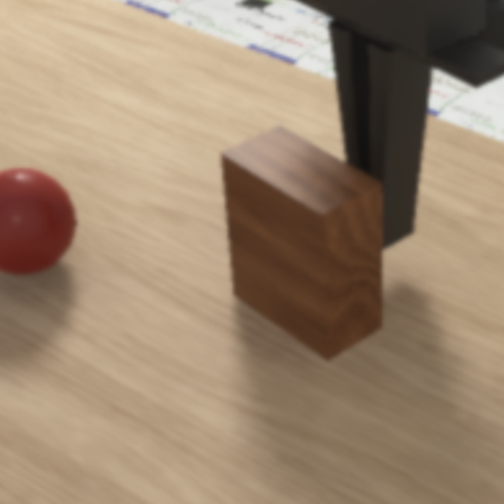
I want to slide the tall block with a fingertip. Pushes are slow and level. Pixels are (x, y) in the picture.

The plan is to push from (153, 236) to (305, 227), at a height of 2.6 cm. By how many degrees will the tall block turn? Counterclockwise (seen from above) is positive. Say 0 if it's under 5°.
-30
